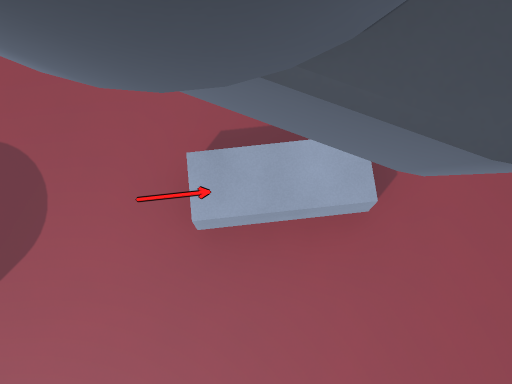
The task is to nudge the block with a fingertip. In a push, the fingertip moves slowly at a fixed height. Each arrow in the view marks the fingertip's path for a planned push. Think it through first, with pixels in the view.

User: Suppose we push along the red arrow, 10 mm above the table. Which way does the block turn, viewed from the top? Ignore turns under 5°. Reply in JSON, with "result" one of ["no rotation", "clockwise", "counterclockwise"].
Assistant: Center of mass: [279, 182]
Path: [137, 199] to [208, 191]
The line of the push goes through the center of mass.
That leaves almost no lever to turn it.
Answer: {"result": "no rotation"}
